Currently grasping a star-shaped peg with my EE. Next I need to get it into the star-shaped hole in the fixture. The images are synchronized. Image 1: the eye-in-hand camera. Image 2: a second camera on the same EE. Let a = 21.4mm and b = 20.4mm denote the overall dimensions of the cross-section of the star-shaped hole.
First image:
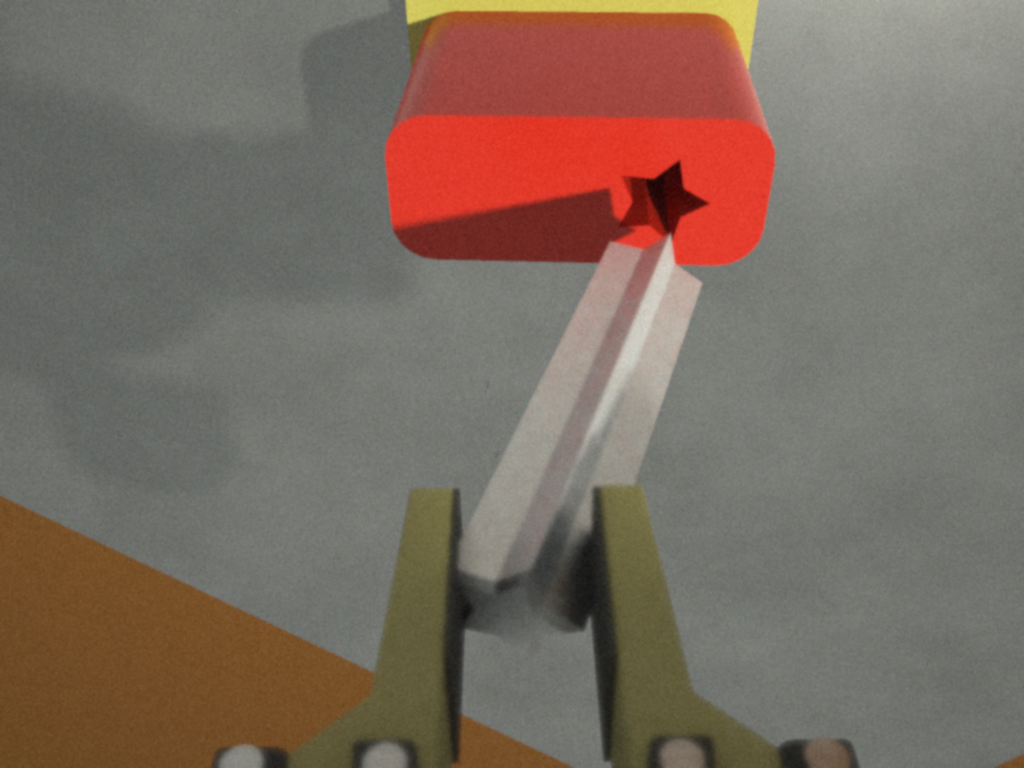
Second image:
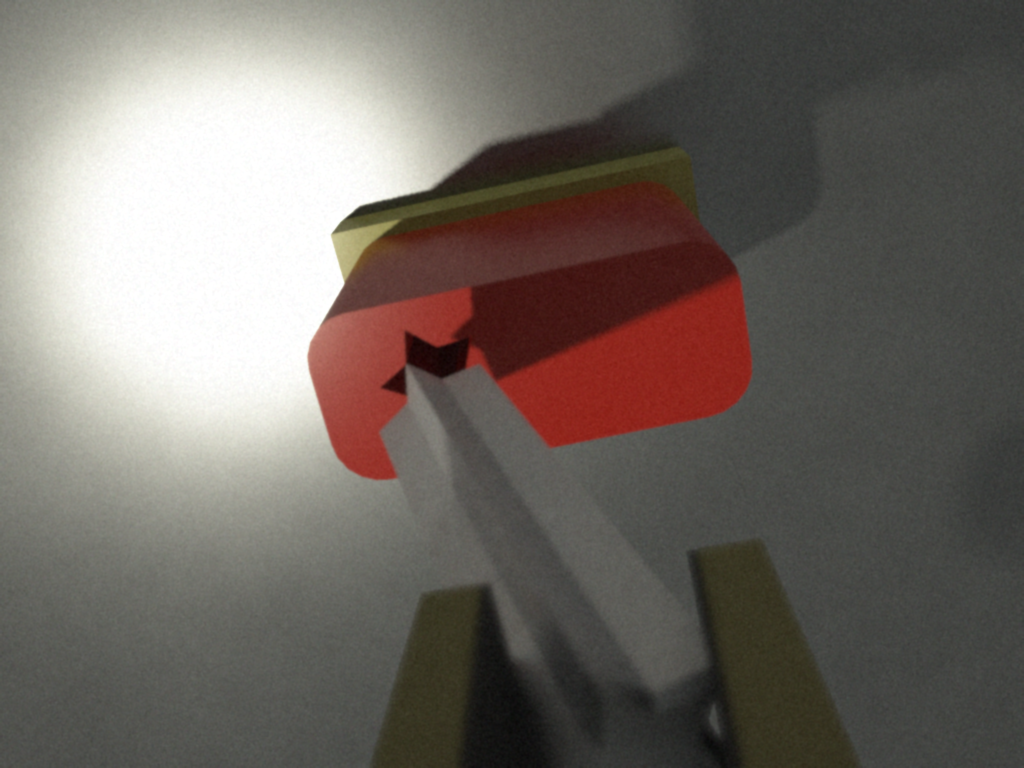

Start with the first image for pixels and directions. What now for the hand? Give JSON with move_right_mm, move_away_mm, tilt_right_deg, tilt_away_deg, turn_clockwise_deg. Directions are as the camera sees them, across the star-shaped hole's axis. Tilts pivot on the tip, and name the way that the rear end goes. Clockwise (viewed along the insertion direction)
{"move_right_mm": 3.5, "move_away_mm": -1.9, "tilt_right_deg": 15, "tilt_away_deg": 3, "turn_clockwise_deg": 1}
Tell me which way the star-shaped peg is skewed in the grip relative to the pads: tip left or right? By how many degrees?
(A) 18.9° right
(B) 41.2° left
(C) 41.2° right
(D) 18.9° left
A
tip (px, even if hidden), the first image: (651, 271)
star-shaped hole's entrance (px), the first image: (659, 202)
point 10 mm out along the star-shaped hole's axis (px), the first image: (662, 225)
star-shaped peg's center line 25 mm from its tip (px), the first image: (622, 339)
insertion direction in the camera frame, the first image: [0.06, -0.63, 0.78]
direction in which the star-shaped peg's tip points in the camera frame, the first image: [0.32, -0.60, 0.74]
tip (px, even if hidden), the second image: (438, 410)
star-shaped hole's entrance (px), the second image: (434, 376)
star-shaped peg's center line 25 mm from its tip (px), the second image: (471, 464)
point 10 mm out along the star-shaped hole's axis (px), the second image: (431, 395)
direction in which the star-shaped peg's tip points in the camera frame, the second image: [-0.26, -0.30, 0.92]
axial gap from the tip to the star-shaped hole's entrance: 24.6 mm
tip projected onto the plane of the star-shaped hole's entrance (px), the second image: (447, 361)
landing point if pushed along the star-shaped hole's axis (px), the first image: (645, 212)
